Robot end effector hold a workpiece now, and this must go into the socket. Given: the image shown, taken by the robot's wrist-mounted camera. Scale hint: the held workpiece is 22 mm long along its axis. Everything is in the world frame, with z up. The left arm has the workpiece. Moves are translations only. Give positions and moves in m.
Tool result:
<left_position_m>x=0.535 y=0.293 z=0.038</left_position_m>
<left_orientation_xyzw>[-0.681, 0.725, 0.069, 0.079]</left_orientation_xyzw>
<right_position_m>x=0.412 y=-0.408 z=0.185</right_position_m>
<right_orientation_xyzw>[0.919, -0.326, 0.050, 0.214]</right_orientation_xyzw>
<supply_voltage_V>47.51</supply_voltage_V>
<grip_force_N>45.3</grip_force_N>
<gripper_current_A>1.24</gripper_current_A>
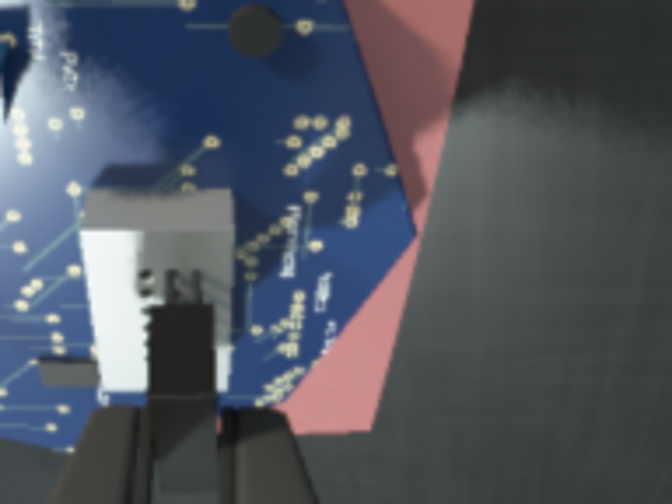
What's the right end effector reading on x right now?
0.412
